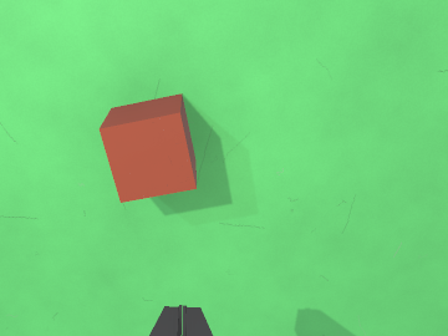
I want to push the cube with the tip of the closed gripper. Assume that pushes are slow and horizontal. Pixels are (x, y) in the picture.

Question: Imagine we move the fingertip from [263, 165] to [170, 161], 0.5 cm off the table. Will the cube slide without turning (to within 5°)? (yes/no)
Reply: no
